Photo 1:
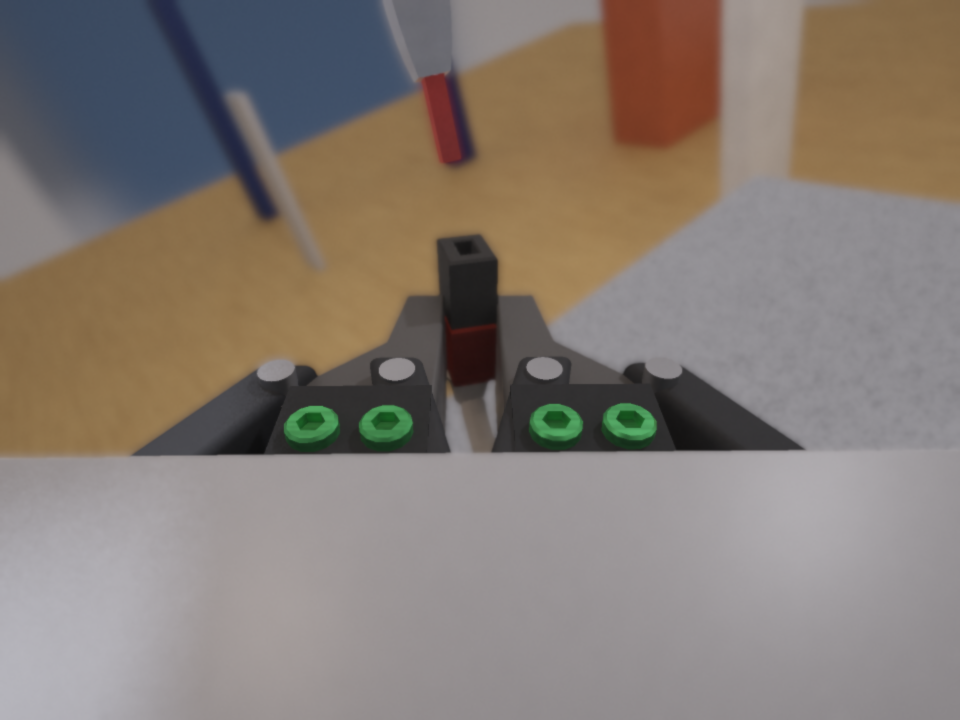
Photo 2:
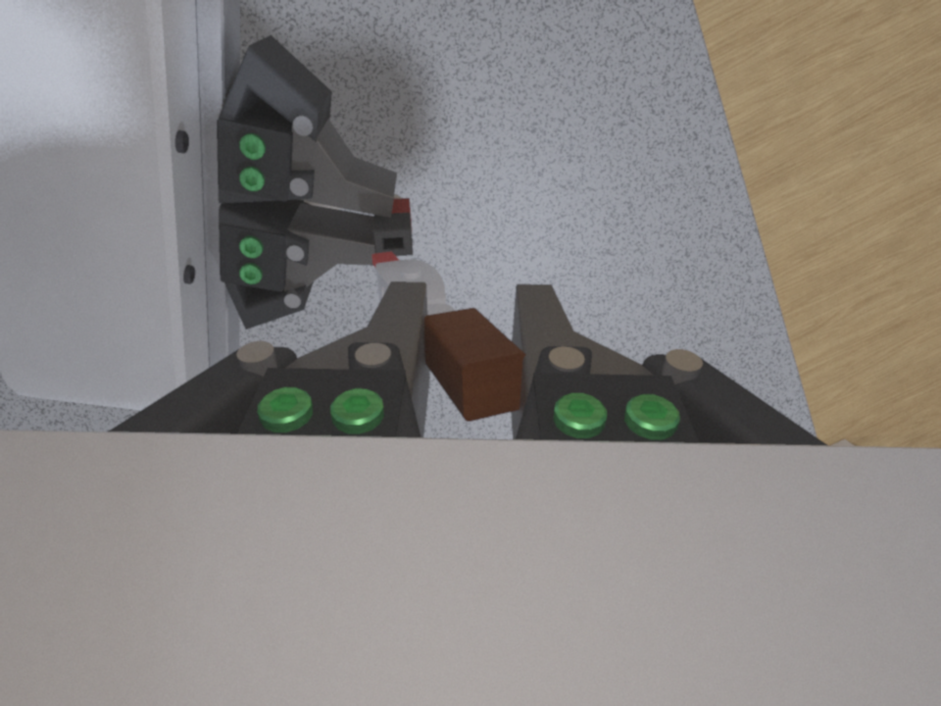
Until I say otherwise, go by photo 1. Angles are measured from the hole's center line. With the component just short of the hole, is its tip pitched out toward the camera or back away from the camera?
Out toward the camera
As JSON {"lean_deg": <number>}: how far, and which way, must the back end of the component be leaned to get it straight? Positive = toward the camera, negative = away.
{"lean_deg": 14}
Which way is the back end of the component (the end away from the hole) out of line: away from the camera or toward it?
Away from the camera
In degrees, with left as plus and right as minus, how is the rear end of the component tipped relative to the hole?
+11°
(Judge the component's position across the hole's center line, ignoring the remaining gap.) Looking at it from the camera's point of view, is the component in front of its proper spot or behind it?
front
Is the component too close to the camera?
Yes.
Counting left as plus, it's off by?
2.0 mm
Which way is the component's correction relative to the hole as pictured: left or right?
Right
